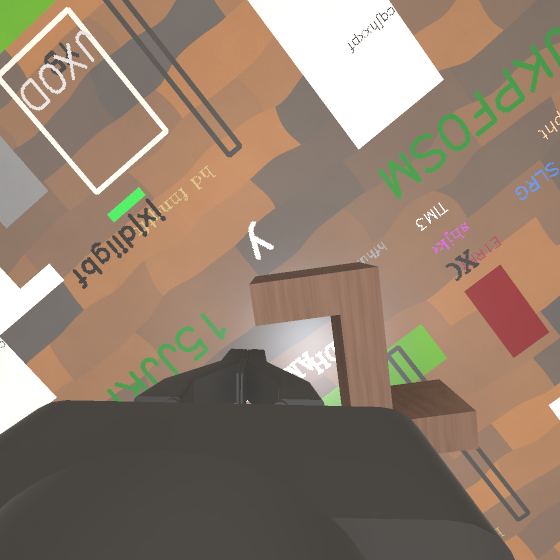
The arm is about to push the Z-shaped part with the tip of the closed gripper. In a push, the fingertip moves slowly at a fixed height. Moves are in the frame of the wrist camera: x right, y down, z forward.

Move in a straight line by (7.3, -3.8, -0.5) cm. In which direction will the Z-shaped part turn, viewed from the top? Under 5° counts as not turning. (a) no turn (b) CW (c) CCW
b

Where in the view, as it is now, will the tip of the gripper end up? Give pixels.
(391, 294)

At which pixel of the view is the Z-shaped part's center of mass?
(358, 355)

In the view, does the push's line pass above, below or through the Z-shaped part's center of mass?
Above it

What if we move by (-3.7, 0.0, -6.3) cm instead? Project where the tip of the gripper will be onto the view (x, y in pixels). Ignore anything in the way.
(108, 424)

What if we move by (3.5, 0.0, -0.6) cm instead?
(316, 370)
